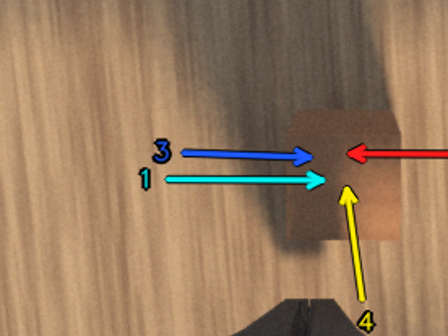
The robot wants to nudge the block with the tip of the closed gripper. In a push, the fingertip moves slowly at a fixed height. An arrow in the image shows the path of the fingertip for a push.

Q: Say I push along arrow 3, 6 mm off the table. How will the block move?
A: It slides along with almost no turn.
